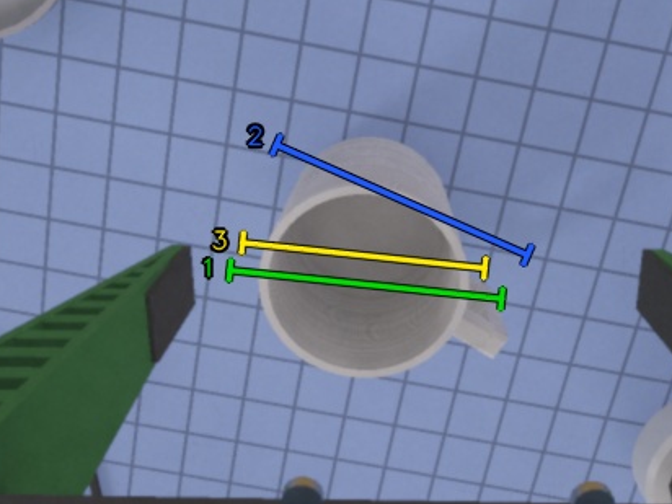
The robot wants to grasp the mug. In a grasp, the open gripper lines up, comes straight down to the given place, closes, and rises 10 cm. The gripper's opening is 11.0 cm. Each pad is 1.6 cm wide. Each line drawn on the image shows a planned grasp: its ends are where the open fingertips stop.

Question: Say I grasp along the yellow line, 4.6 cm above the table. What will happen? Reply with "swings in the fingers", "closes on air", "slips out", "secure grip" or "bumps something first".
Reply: secure grip
